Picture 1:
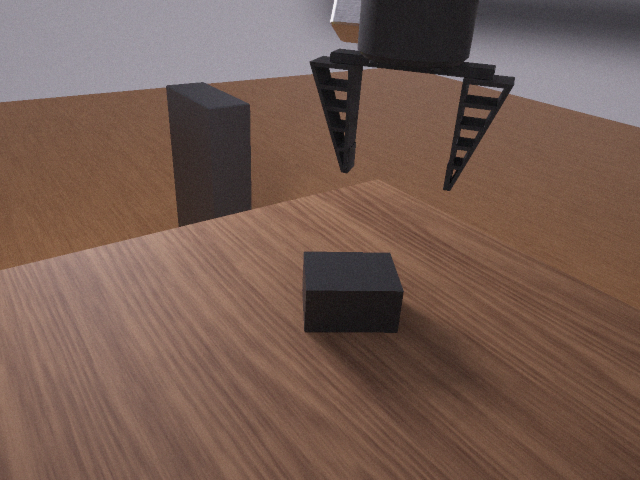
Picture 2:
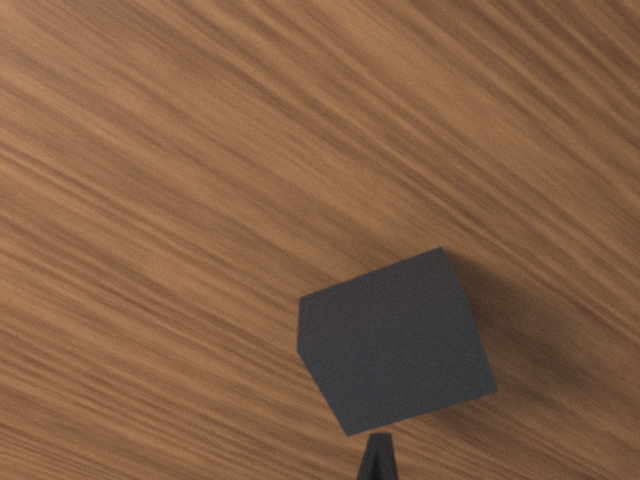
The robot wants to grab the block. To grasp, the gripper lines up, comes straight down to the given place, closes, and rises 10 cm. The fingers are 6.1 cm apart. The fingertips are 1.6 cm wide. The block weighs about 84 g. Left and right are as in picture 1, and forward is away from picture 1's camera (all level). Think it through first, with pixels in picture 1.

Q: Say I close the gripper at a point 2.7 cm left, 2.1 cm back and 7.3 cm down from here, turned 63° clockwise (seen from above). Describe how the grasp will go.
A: Open fingertips: (339, 264) and (356, 315)
Their height above the table: 1.7 cm
Way in: clear.
The fingers overlap it by 1.5 cm from their tips.
Width at the pads: 4.8 cm
Once gripped, the pads press on it about 5° from head-on.
Weight: about 84 g
Center of mass: (349, 290), 0.1 cm horizontally from the middle of where it's gripped
The pads can hold that.
Answer: It's held firmly, and lifts cleanly.
